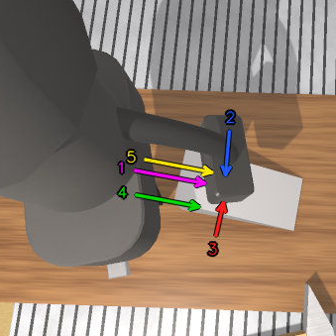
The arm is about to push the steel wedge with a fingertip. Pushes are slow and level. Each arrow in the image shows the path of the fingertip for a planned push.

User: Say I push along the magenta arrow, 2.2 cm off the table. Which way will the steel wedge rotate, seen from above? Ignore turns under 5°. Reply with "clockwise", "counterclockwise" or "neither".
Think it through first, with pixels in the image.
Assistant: The push goes from (135, 170) to (204, 183).
In the image, it goes mostly right.
The center of mass is at (226, 188).
The push's line passes through the center of mass.
Pushing right, through the center of mass, slides it with almost no turn.
Answer: neither
